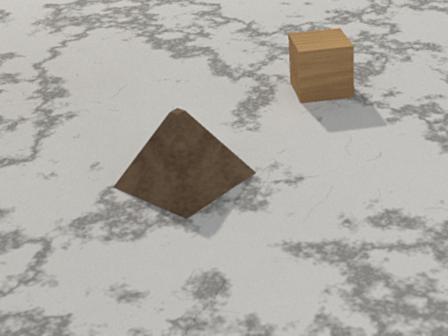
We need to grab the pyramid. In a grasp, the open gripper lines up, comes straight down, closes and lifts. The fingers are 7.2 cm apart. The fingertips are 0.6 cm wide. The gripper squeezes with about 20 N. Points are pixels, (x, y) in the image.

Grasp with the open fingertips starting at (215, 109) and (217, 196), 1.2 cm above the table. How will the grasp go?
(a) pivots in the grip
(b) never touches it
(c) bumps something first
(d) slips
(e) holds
d
